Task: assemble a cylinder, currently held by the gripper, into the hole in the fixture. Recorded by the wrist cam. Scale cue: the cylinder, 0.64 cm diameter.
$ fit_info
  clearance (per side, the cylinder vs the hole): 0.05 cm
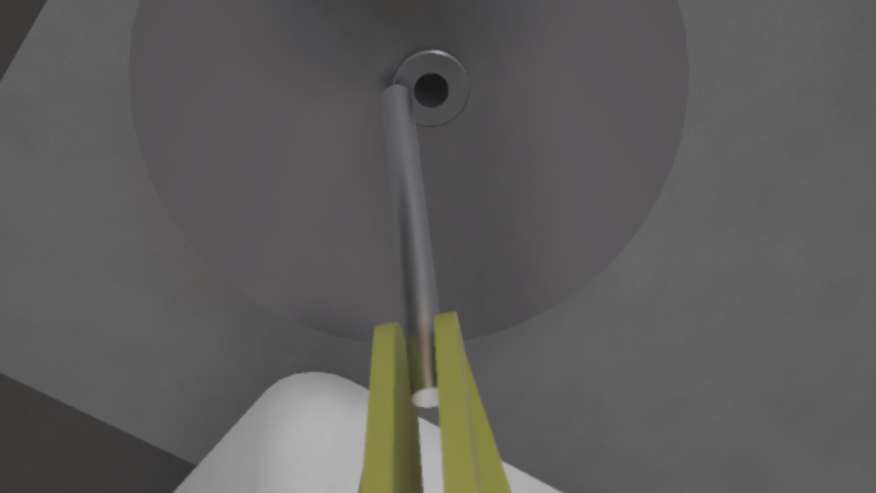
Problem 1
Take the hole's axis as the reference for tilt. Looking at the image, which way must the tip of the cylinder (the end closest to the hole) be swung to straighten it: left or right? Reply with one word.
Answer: right
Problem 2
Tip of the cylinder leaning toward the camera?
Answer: Yes
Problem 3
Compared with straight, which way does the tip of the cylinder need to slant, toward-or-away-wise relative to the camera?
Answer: Away from the camera
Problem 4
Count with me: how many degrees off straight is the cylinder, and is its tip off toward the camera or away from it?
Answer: 16 degrees, toward the camera.
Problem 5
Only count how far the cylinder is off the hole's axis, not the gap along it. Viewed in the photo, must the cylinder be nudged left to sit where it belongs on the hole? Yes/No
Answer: No
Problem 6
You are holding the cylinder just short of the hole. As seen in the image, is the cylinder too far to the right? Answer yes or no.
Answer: No
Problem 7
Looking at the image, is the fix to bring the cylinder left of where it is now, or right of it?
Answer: The fix is to bring it right.
